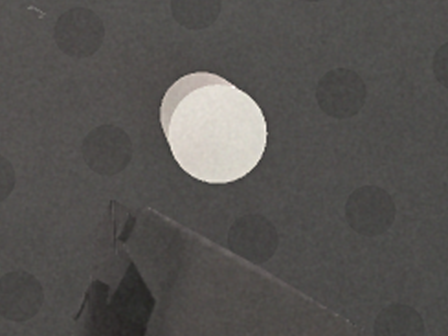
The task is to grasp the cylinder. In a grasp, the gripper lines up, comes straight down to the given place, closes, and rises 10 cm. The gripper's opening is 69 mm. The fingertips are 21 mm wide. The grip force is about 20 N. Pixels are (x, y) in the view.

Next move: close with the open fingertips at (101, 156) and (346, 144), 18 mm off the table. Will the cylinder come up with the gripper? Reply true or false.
true
